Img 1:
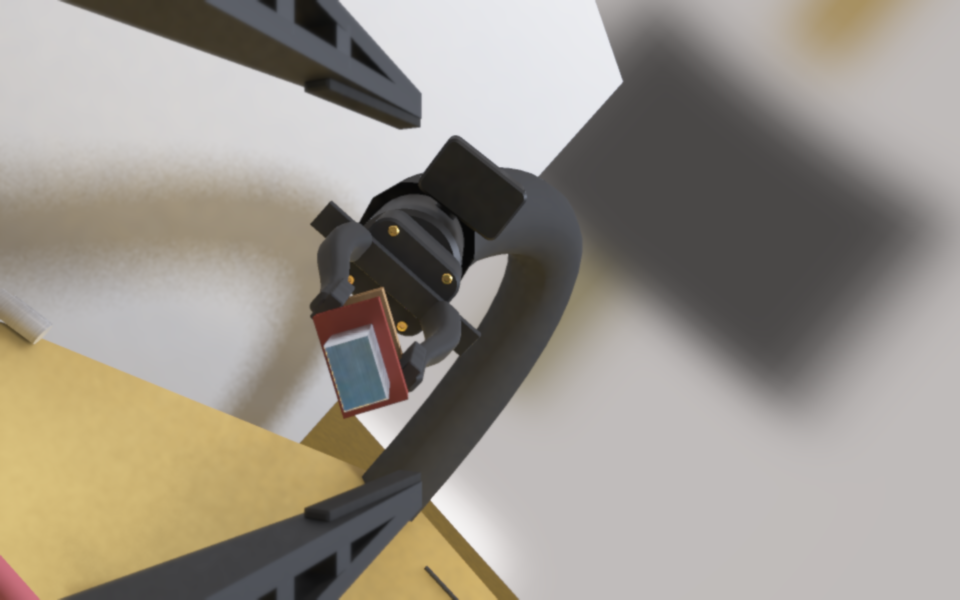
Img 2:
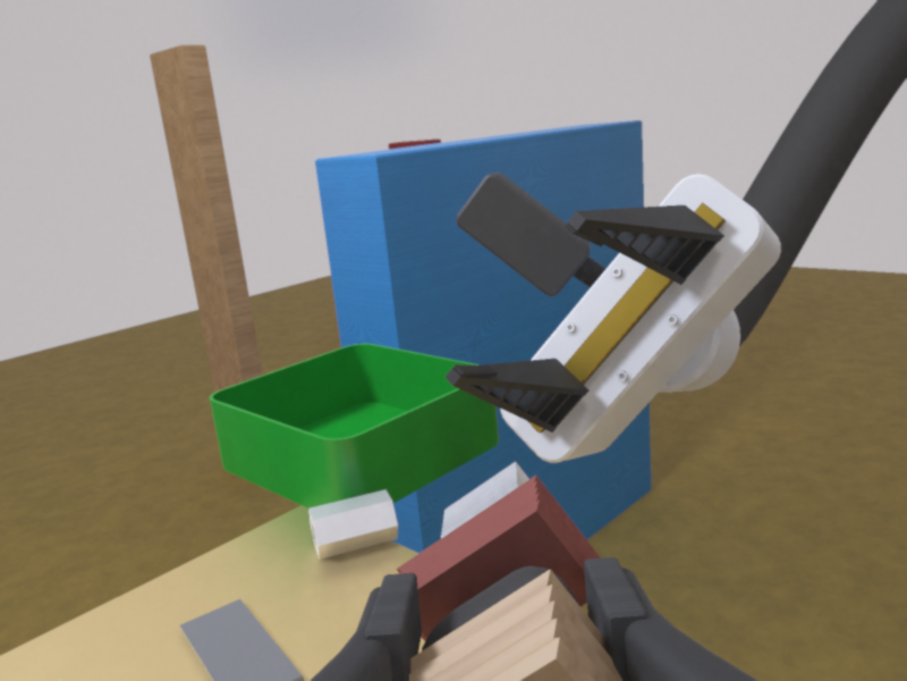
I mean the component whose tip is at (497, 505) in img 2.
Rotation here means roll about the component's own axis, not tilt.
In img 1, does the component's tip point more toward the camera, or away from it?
toward
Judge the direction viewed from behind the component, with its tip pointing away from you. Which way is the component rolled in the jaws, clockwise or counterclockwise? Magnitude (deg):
32° counterclockwise
